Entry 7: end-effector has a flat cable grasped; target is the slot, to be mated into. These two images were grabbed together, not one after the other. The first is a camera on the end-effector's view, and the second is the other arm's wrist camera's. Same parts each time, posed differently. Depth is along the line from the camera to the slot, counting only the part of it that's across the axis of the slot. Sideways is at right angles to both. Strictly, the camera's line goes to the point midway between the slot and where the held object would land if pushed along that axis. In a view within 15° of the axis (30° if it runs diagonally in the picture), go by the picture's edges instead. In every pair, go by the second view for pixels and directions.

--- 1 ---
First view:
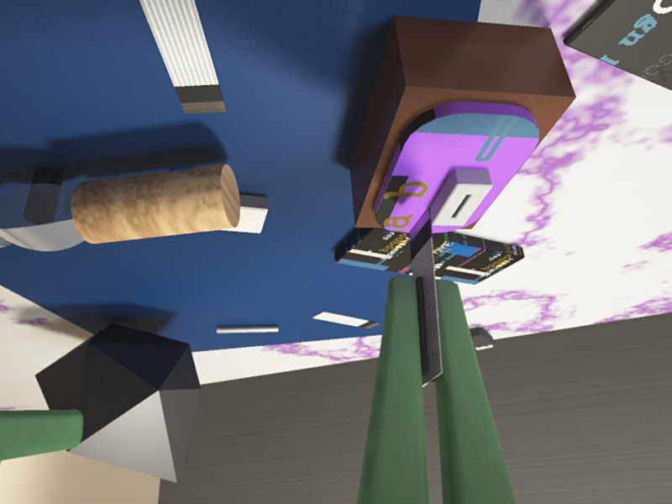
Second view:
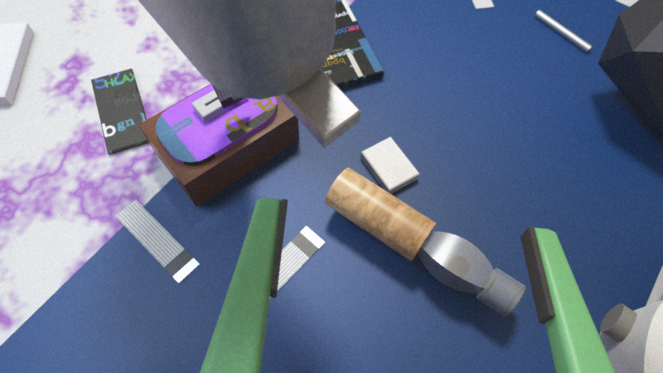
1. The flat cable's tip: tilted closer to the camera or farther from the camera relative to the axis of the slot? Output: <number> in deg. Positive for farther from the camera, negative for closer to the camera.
+10
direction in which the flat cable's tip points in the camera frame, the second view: [0.00, 0.28, 0.96]

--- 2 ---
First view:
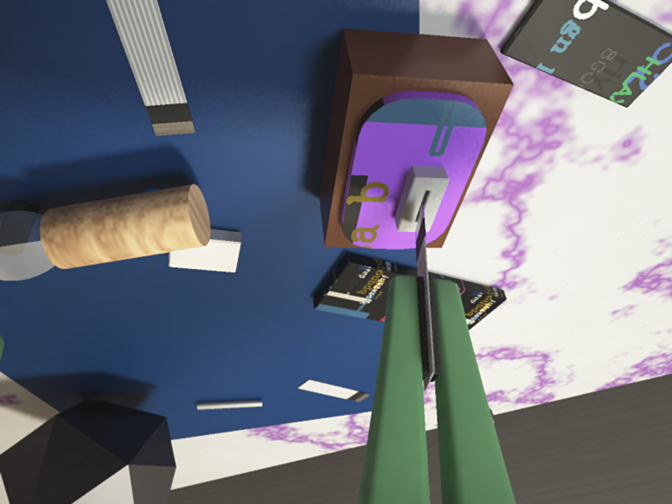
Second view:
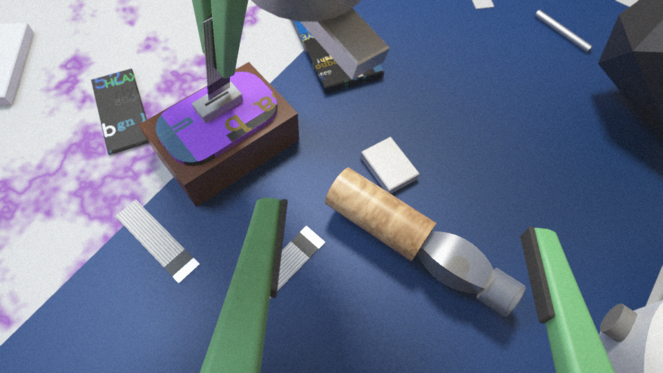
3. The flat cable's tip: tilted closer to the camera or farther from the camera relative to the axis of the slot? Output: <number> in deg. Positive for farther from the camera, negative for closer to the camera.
+5
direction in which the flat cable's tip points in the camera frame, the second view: [-0.18, 0.41, 0.89]

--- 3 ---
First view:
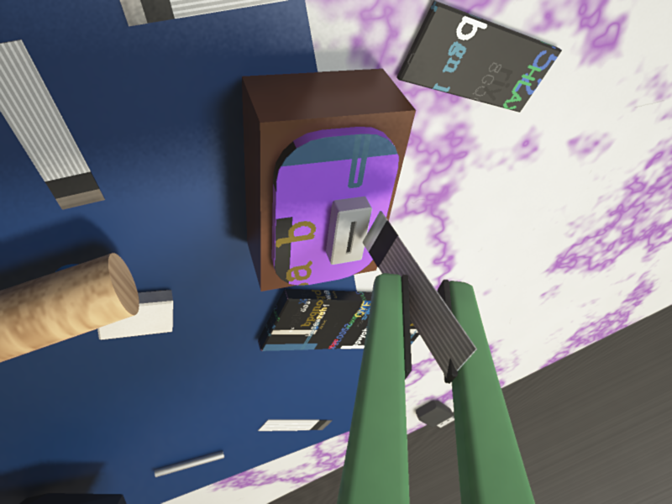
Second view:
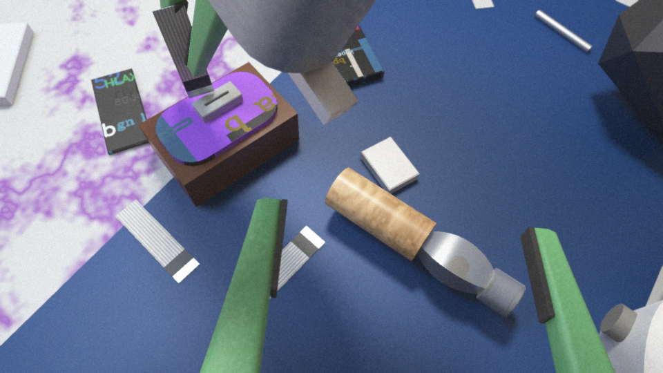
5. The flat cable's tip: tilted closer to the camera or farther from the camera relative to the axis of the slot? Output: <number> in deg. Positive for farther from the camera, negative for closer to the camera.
-4
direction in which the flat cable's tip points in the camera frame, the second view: [0.03, 0.51, 0.86]

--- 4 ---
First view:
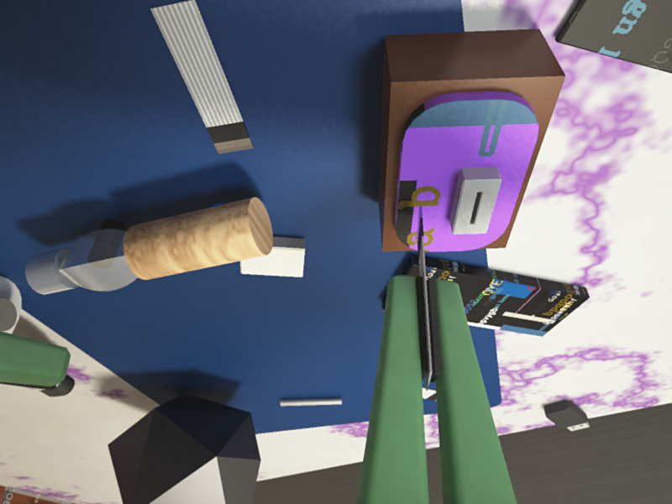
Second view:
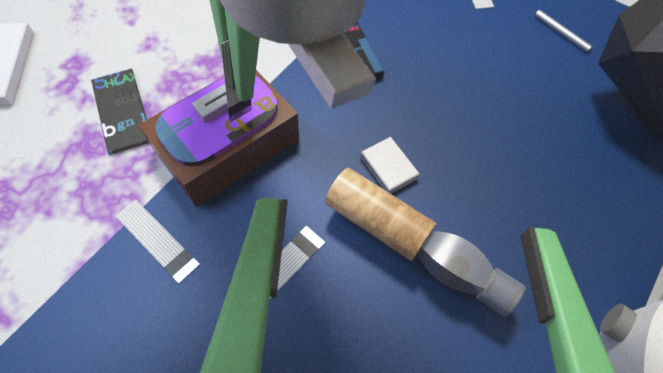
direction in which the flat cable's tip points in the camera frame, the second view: [-0.12, 0.46, 0.88]

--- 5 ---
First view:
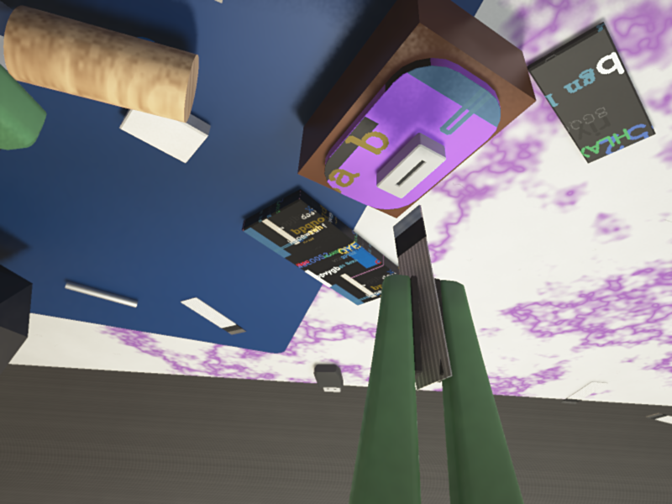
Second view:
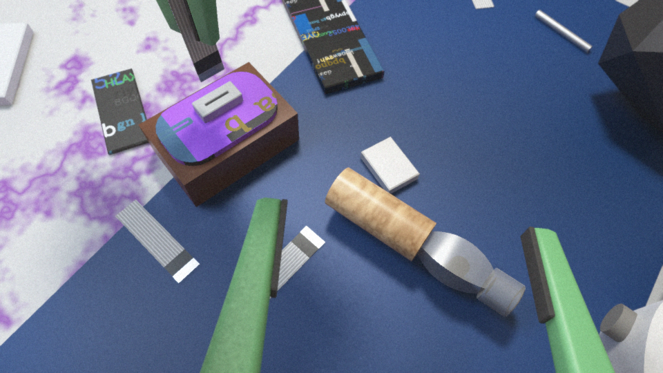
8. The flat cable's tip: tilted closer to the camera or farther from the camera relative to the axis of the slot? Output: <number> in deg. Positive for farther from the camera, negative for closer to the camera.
-7
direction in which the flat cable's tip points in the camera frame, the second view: [0.06, 0.54, 0.84]
